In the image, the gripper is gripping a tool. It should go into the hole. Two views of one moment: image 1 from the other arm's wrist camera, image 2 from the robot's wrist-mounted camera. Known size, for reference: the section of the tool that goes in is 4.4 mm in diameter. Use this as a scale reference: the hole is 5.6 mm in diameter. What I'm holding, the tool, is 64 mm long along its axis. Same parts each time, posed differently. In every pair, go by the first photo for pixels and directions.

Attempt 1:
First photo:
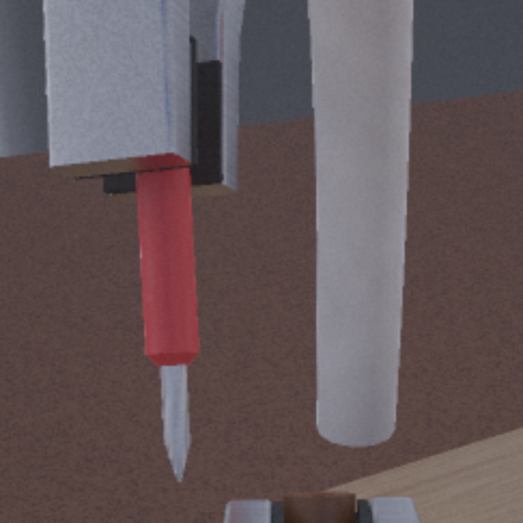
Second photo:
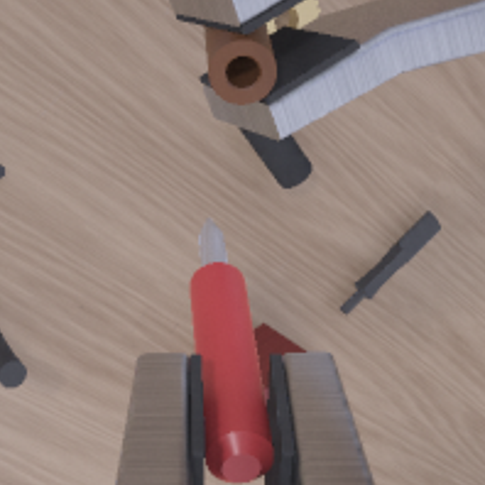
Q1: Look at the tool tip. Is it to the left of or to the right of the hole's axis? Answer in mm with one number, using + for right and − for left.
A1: -22.7
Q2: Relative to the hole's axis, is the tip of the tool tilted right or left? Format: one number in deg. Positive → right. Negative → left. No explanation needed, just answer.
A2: 1.8
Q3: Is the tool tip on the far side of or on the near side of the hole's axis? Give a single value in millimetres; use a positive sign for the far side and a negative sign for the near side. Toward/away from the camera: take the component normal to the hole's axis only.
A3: 14.9

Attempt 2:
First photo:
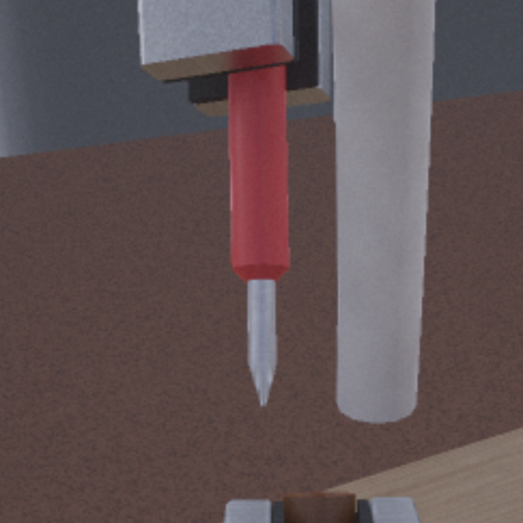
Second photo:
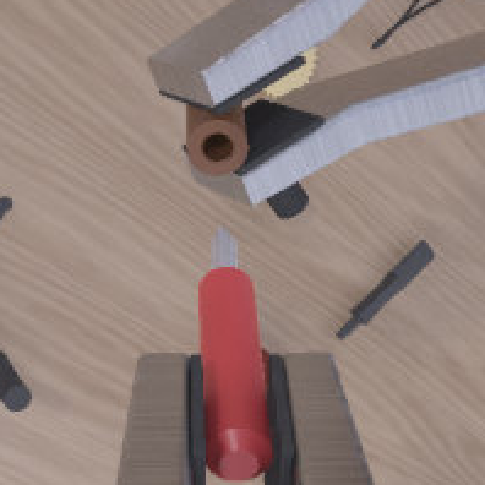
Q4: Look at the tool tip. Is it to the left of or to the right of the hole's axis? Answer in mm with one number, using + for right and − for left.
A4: -8.5
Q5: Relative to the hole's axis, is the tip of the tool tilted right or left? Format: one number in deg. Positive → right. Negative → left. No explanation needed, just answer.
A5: 0.0
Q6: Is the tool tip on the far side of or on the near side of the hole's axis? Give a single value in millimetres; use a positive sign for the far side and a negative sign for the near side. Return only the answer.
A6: 2.5

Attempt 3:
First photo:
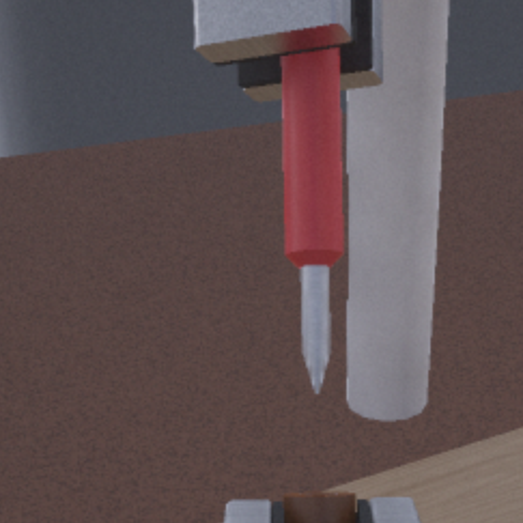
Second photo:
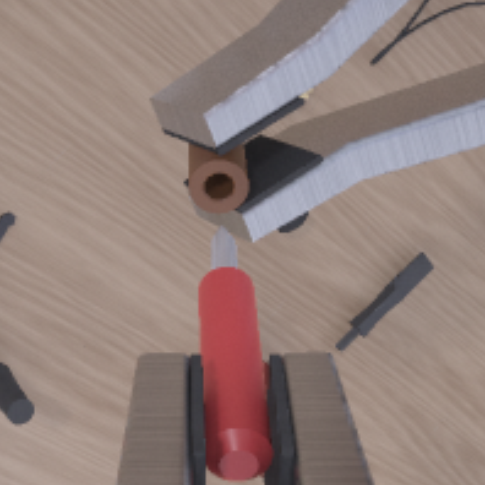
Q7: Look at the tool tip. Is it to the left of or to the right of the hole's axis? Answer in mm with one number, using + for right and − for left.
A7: 0.0
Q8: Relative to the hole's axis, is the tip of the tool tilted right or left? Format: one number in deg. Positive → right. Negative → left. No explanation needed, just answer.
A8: 0.0
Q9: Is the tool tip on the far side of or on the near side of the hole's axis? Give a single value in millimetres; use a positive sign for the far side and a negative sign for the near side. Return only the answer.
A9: 0.0

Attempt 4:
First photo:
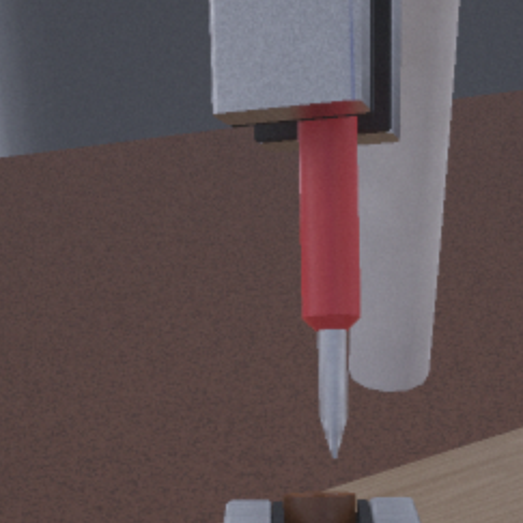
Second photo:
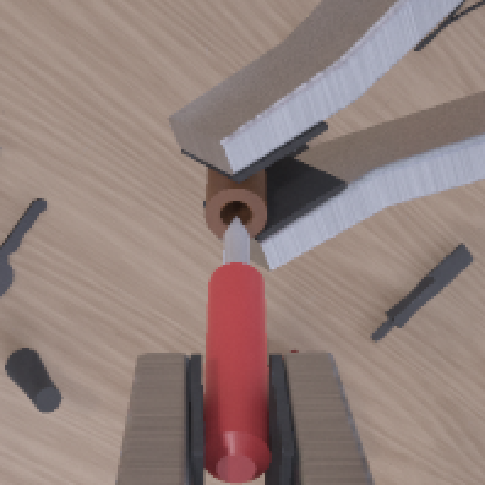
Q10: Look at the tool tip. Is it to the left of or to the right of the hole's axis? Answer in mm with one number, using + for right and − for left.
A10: 2.5
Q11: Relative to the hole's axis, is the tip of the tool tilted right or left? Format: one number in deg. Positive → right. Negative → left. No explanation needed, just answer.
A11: 0.0
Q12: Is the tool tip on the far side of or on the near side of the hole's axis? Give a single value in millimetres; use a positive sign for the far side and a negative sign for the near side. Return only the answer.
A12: -0.8

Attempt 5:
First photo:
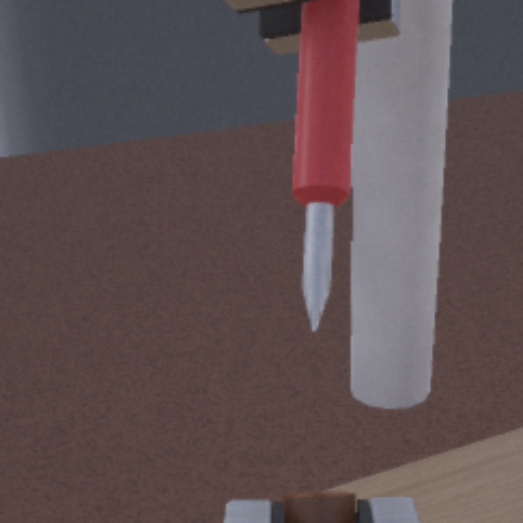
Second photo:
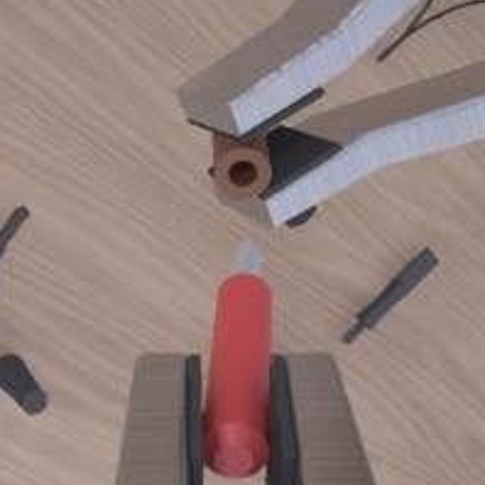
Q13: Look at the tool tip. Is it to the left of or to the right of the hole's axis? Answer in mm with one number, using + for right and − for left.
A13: -0.3
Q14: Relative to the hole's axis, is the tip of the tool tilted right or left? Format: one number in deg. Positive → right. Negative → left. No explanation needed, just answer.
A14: -4.0
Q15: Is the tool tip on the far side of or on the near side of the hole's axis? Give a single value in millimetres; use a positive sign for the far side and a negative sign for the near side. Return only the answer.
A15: 0.3
